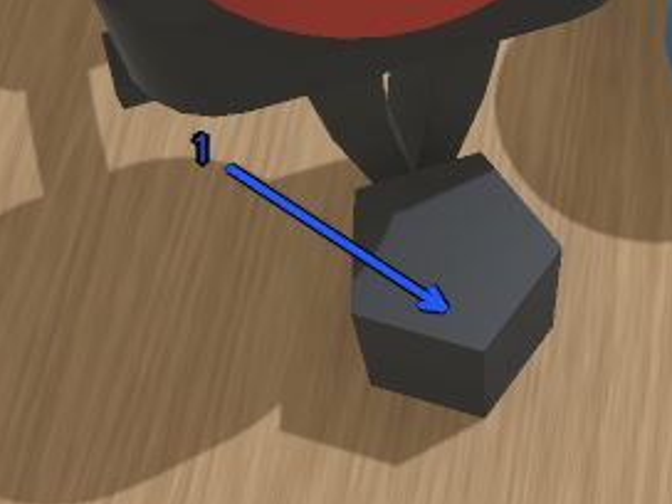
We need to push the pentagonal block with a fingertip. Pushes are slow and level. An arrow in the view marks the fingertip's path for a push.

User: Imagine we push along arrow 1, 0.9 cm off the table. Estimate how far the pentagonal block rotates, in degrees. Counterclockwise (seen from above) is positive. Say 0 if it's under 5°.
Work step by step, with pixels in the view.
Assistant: The push goes from [230, 168] to [443, 307].
In the view, it goes mostly right.
The center of mass is at [449, 291]. Projected to the push's height, it's at [451, 313].
The push's line passes through the center of mass.
Pushing right, through the center of mass, slides it with almost no turn.
Answer: 0
